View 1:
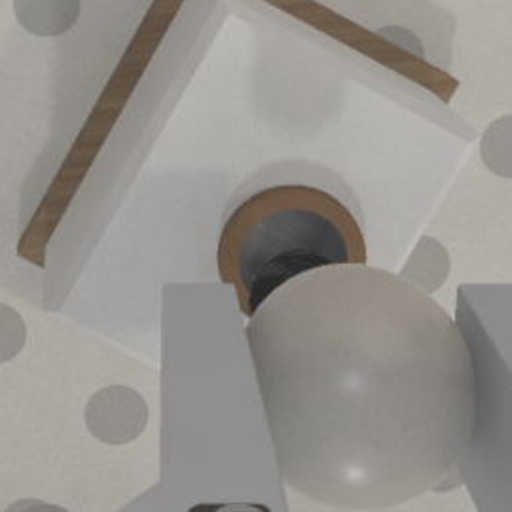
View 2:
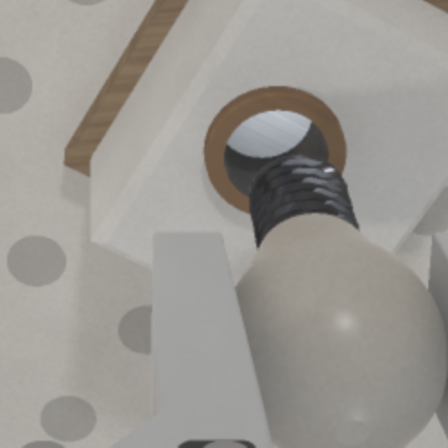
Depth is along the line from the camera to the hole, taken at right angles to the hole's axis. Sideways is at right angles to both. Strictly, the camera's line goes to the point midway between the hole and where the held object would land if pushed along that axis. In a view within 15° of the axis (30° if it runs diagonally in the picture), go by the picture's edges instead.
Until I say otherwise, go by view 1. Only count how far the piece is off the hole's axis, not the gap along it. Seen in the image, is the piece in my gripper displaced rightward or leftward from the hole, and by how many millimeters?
Leftward, 1.4 mm

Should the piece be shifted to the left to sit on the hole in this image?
No

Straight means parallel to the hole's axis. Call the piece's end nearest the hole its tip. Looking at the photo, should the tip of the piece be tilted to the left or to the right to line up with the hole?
To the right.

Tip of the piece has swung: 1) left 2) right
1

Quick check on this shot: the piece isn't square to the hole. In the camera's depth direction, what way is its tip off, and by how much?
Away from the camera, 4°

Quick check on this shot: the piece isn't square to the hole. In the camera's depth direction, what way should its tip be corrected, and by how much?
Toward the camera, 4°
